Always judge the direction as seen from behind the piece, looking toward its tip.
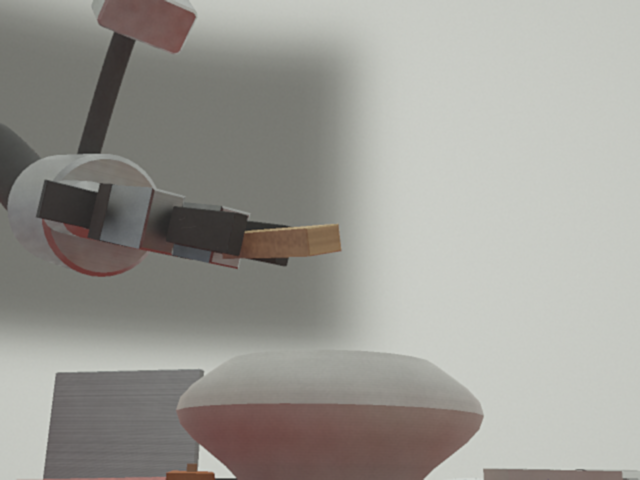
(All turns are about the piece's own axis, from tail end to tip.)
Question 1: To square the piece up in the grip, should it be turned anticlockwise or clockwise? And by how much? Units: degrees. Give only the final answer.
18.1° anticlockwise
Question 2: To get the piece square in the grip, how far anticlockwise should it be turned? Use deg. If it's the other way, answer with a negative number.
18.1
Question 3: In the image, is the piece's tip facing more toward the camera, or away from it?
toward
